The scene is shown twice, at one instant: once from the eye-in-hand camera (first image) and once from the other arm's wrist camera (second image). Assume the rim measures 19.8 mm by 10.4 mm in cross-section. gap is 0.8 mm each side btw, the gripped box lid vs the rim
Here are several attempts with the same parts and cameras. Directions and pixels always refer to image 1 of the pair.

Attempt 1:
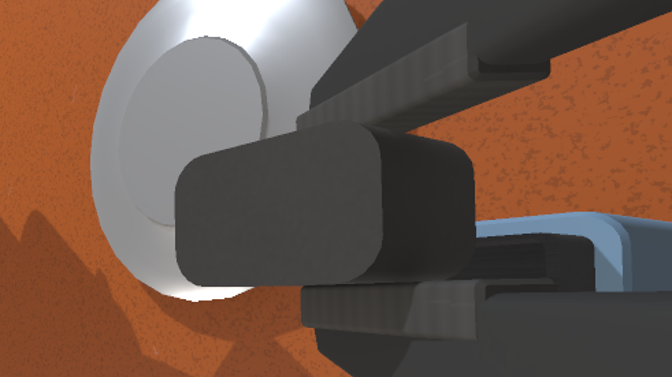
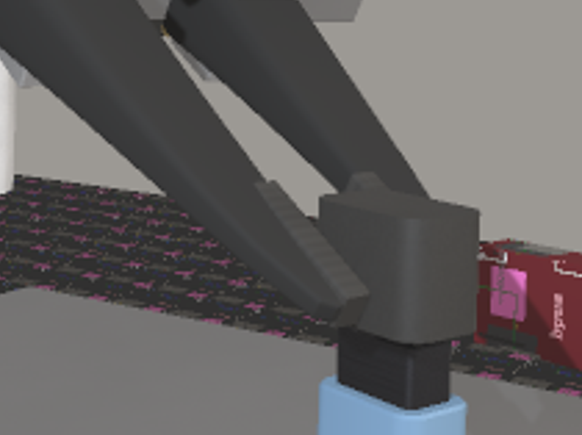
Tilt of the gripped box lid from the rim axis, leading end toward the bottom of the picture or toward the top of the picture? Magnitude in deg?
0°

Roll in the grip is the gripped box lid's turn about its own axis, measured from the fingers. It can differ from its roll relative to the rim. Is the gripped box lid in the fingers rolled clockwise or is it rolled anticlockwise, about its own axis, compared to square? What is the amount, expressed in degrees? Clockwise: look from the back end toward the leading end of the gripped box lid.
0°

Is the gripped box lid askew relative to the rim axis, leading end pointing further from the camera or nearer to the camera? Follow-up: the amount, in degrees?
0°

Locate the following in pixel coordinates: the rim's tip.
(455, 280)

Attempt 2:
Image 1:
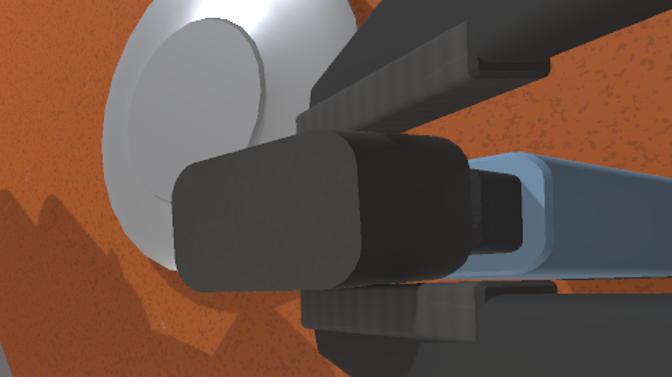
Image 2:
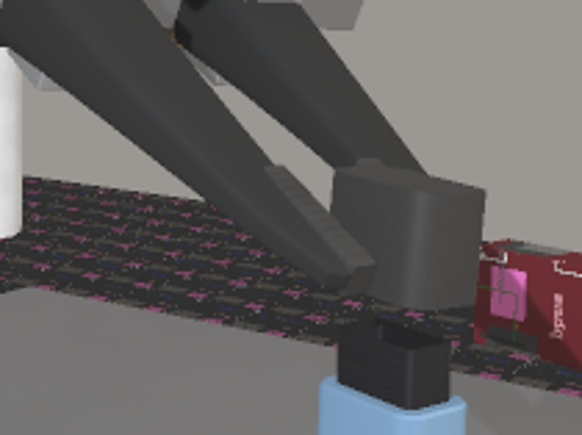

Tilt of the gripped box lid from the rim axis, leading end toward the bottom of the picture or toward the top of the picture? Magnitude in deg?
3° up

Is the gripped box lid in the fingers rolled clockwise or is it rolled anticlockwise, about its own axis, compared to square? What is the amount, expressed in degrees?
0°

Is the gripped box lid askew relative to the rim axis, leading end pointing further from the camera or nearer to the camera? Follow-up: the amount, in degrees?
2° nearer

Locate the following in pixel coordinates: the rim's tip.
(395, 218)
